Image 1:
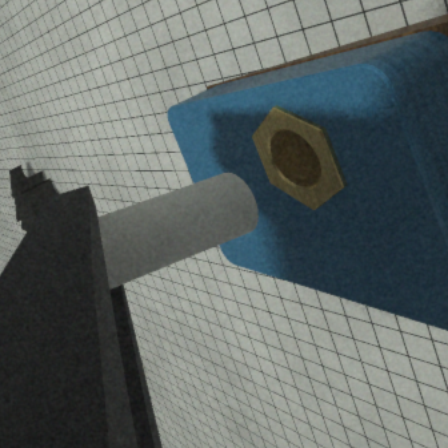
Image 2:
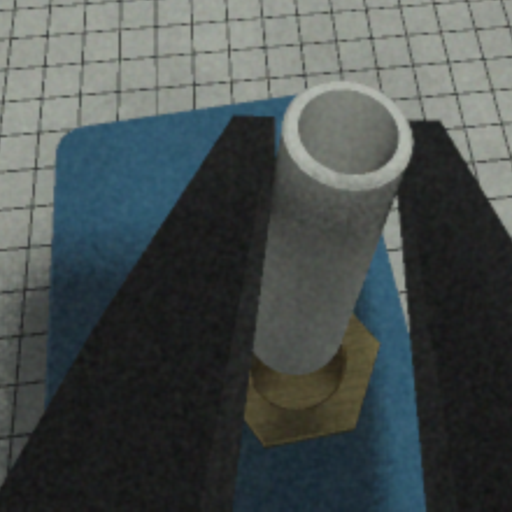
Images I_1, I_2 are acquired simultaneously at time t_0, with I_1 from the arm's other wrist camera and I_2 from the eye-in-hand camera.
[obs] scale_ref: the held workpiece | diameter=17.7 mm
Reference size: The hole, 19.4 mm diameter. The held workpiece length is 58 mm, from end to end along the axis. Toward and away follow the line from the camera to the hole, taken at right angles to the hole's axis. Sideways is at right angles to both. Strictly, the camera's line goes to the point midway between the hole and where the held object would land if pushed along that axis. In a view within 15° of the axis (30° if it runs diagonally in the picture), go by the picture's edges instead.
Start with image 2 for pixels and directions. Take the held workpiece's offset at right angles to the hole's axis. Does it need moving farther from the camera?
Yes.
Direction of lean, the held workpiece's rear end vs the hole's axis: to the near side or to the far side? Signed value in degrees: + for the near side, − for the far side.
1
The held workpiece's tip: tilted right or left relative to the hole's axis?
left
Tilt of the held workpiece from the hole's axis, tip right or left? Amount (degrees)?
left, 8 degrees
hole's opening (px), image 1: [292, 159]
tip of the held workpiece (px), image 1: [235, 202]
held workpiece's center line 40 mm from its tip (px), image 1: [110, 250]
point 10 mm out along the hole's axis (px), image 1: [268, 172]
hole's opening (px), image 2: [296, 357]
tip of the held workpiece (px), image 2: [294, 323]
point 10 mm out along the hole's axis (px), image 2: [295, 336]
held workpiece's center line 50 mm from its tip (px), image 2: [339, 164]
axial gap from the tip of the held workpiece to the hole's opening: 28.0 mm
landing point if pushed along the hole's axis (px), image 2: [297, 386]
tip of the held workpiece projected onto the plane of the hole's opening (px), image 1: [307, 162]
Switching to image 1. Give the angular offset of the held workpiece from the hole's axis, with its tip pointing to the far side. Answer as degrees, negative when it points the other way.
4
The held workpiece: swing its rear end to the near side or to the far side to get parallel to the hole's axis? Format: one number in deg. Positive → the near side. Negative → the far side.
-4
